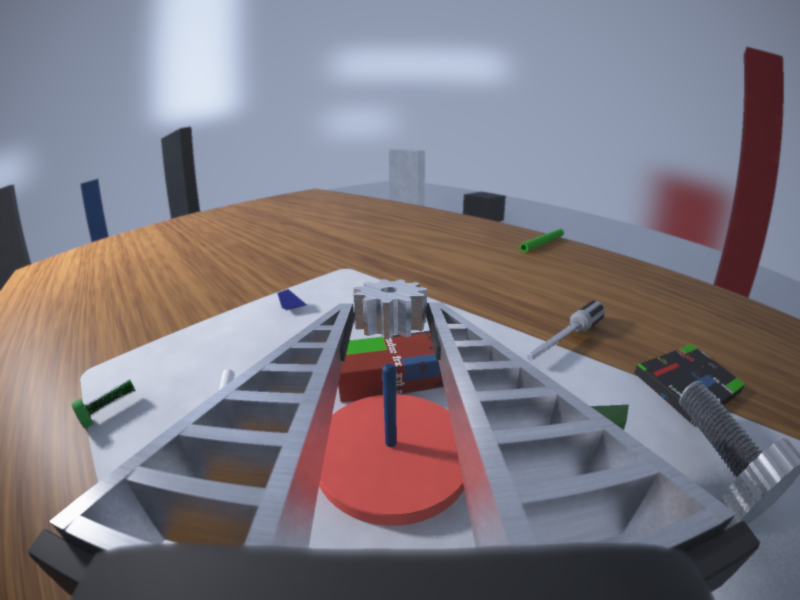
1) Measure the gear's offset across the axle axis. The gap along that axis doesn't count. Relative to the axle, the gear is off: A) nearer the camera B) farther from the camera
A

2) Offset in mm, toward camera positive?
5 mm

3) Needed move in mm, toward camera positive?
-5 mm

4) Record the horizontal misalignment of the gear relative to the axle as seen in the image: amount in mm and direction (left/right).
1 mm right

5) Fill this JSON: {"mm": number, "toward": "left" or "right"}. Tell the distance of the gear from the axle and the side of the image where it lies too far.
{"mm": 1, "toward": "right"}

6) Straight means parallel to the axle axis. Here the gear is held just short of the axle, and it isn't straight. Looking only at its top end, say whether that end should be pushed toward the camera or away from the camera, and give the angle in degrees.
Toward the camera, 6°
